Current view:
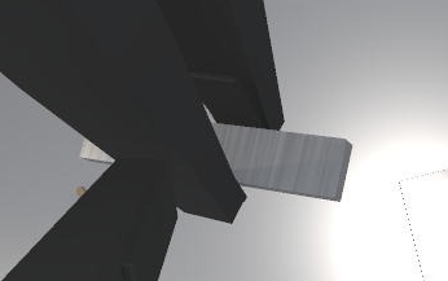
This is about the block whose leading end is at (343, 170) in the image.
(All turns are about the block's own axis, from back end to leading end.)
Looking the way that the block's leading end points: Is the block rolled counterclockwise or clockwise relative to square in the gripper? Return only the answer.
Clockwise

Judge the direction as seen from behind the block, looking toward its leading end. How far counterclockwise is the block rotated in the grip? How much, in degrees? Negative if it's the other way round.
-21

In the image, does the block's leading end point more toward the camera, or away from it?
Toward

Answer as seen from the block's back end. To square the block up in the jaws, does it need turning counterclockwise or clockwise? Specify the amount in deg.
21 degrees counterclockwise

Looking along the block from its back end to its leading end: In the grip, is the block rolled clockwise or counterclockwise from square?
Clockwise
